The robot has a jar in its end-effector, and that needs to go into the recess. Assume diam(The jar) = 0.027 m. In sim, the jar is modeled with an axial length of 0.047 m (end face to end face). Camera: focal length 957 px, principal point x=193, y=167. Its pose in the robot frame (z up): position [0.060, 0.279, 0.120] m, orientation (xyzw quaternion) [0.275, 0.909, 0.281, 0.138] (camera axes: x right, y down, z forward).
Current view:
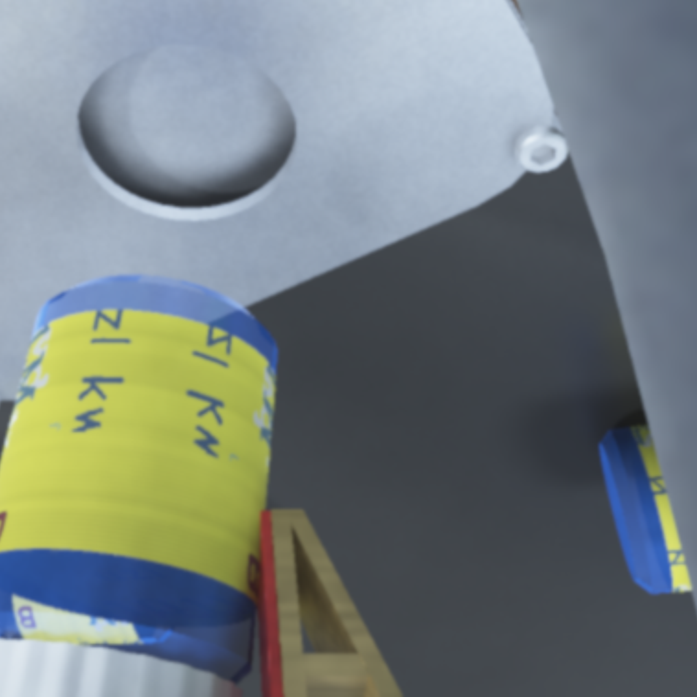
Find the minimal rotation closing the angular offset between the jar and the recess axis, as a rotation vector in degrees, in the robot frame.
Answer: [9, -11, 1]

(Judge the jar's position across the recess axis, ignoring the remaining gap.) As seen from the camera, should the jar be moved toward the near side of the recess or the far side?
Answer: near

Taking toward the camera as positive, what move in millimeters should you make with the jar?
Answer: 1.4 mm

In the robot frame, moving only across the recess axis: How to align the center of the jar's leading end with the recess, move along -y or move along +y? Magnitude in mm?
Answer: -y, 0.4 mm

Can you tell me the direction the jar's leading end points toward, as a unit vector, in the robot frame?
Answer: [-0.20, -0.22, -0.96]

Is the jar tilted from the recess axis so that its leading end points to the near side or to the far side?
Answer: near side

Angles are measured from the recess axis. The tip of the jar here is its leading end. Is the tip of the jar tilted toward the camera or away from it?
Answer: toward
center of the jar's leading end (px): x=159, y=327
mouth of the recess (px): x=186, y=138
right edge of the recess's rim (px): x=295, y=149
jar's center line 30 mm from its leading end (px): x=112, y=612
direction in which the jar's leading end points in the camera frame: [0.13, -0.80, 0.59]
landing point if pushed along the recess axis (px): x=177, y=146
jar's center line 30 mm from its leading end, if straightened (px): x=131, y=586
